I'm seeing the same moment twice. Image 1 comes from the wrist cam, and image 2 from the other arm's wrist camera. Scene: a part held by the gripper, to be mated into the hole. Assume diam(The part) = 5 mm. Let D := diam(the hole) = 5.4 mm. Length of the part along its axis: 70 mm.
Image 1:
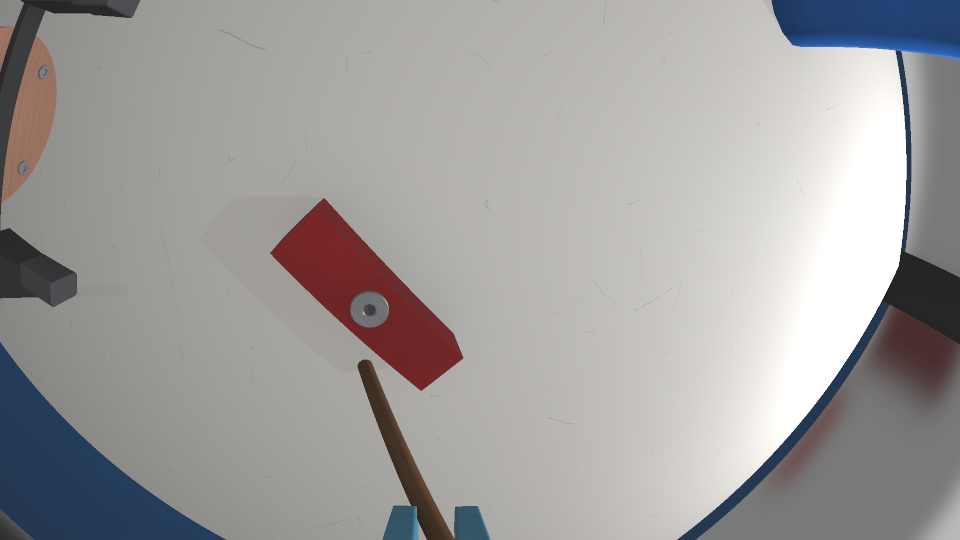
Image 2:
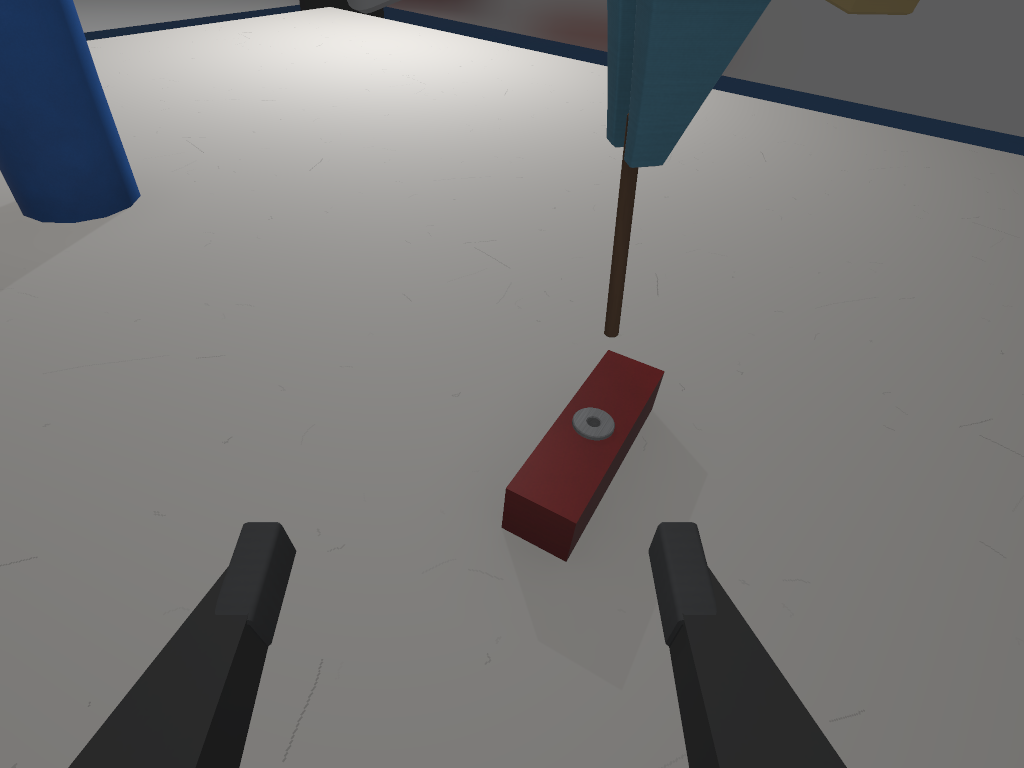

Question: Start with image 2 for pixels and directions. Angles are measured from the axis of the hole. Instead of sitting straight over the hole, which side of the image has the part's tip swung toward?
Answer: Right

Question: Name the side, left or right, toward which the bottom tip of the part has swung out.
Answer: right

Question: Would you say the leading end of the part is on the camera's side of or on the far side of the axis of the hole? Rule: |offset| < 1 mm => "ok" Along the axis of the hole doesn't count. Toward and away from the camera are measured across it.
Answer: camera's side

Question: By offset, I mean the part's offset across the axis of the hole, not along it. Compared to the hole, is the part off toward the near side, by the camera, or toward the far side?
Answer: Toward the near side, 2.6 mm.

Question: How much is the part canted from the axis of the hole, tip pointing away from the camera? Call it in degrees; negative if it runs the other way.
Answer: -10

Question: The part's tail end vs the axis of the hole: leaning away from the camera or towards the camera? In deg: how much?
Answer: away, 10°
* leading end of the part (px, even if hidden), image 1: (364, 364)
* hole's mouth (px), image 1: (369, 310)
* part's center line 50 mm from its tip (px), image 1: (414, 485)
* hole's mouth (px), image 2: (593, 421)
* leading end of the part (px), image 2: (611, 335)
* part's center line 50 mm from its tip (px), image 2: (627, 185)
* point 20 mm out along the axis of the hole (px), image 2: (603, 384)
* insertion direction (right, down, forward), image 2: [-0.07, 0.74, 0.67]
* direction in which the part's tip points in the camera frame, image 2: [-0.01, 0.86, 0.51]
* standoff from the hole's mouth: 44.6 mm
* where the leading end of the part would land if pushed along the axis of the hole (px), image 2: (589, 425)
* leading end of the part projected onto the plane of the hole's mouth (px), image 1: (366, 305)

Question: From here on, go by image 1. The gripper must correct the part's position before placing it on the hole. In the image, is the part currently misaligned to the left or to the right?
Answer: To the left

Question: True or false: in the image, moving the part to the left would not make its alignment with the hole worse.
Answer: False

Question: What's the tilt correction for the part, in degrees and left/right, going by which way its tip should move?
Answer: 12° right
